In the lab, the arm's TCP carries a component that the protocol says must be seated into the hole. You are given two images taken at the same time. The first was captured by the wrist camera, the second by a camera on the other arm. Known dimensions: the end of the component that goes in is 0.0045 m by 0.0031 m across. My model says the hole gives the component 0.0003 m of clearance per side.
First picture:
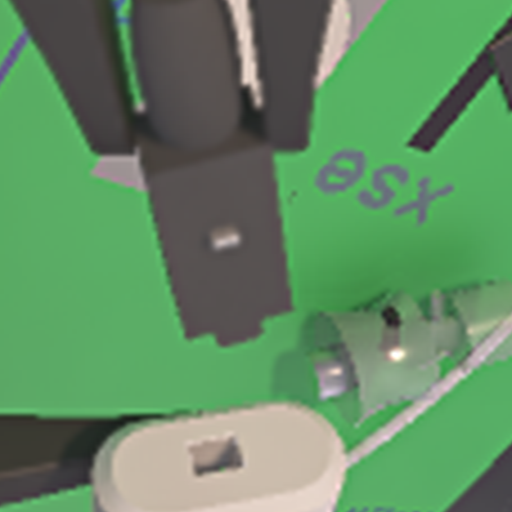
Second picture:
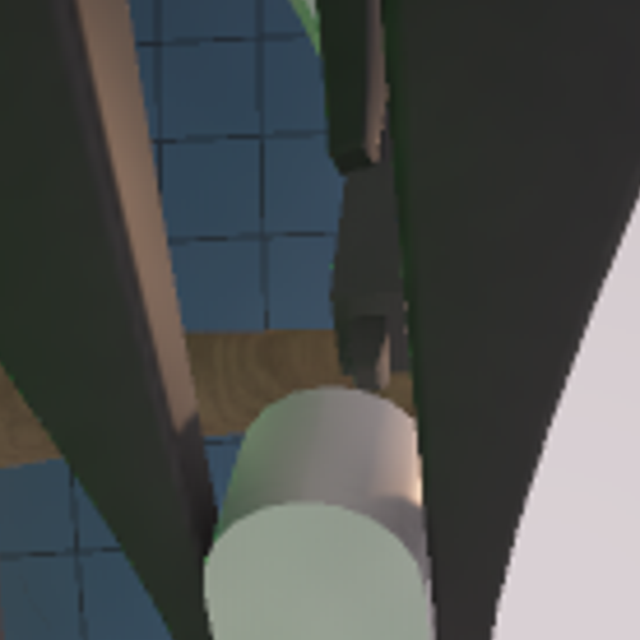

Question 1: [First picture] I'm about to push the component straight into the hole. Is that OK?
Not yet. Swing the component's tail end 11 deg to the right and 4 deg away from the viewer, pivoting on its tip. Then push it straight in.

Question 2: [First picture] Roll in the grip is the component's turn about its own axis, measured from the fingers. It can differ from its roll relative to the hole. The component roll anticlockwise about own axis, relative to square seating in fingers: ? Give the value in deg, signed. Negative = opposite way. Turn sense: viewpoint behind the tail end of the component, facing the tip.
+18
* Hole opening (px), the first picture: [215, 454]
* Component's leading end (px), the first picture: [237, 335]
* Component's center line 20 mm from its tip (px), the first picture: [212, 199]
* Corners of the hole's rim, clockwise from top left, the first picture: [187, 443], [234, 435], [243, 465], [196, 474]
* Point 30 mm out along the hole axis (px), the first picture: [244, 284]
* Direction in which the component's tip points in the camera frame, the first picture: [0.00, 0.65, 0.76]
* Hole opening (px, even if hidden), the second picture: [339, 523]
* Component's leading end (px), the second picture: [367, 379]
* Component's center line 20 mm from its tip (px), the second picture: [379, 246]
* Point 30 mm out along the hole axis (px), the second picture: [375, 336]
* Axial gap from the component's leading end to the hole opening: 22 mm
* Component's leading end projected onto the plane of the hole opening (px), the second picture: [340, 524]
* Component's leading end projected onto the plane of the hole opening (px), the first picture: [217, 454]
